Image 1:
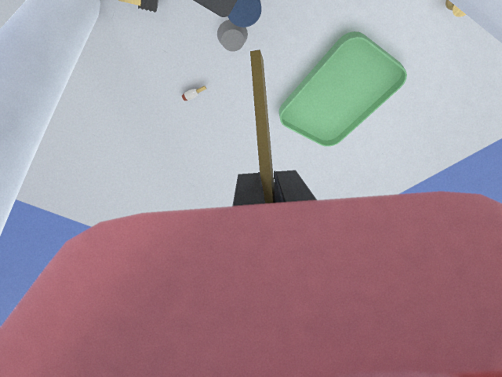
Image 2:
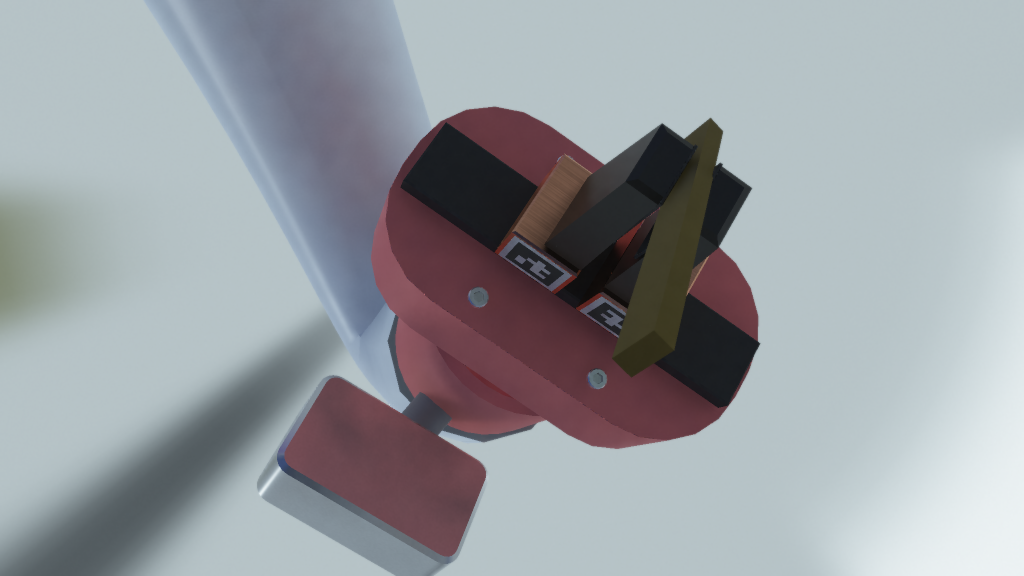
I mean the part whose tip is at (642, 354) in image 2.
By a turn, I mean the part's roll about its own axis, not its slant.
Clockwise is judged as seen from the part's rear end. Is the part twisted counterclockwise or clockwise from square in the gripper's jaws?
counterclockwise
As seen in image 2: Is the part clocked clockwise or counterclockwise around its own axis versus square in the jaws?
clockwise
